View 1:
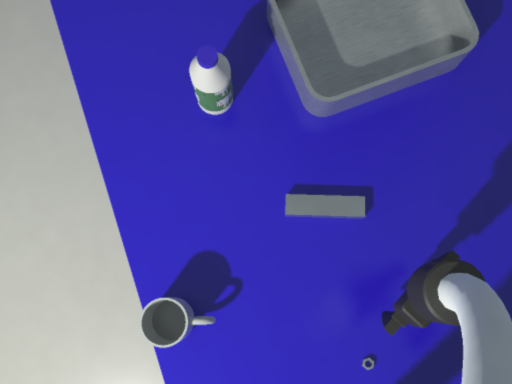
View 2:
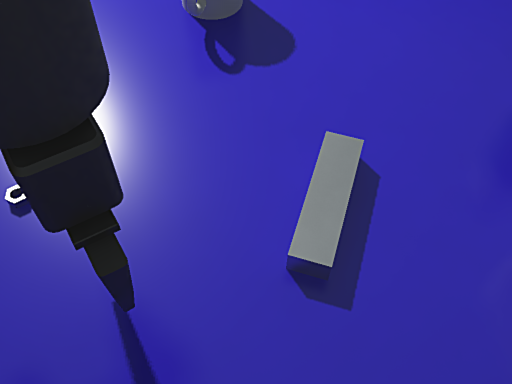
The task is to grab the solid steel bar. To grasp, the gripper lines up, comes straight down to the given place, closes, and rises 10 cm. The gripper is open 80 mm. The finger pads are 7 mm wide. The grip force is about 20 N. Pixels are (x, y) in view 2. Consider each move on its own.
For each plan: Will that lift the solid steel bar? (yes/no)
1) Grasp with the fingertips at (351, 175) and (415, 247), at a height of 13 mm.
no
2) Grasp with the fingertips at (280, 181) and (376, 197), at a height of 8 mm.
yes
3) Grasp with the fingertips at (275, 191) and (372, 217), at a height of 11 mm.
yes
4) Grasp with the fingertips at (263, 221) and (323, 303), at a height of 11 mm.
no
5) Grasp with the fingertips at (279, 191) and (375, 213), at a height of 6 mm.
yes
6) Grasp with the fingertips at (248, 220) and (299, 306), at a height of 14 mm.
no
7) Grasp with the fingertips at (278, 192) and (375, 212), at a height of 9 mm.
yes
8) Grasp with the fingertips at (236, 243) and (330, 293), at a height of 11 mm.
no
